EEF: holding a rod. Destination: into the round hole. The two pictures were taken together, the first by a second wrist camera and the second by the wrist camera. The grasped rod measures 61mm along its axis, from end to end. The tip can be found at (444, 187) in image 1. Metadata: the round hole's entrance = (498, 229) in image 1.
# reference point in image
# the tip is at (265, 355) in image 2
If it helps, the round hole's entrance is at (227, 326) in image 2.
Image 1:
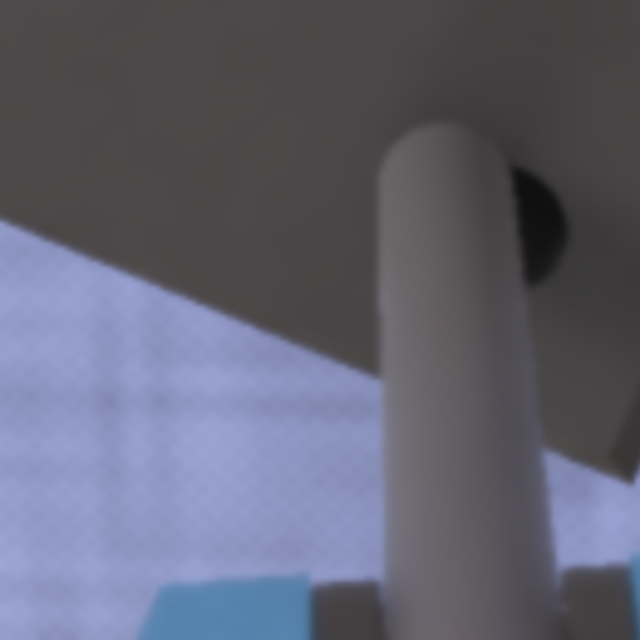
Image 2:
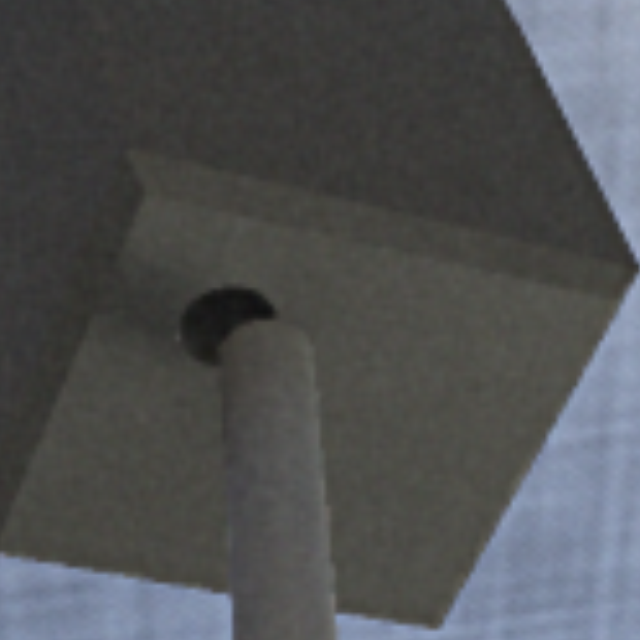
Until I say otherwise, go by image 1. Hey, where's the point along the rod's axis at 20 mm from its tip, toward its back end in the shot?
(456, 357)
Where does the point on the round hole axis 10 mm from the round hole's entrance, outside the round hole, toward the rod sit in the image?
(473, 323)
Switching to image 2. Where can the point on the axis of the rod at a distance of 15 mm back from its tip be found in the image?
(278, 532)
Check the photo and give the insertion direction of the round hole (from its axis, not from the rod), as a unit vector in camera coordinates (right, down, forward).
[-0.14, -0.59, 0.79]
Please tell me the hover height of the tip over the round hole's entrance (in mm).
1
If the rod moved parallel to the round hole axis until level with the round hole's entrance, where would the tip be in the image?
(264, 349)
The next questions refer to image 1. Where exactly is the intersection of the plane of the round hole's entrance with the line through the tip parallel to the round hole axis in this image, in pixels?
(446, 182)
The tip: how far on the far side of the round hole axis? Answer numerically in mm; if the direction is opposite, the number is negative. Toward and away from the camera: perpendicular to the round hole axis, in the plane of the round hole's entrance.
-1
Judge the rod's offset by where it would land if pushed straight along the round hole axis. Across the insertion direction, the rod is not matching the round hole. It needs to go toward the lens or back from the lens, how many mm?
Back from the lens, 1 mm.
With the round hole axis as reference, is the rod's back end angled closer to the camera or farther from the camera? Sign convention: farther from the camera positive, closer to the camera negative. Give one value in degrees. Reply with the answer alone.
-5
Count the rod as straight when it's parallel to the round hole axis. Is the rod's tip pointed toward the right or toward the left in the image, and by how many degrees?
Toward the left, 7°
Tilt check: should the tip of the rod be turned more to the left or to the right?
right
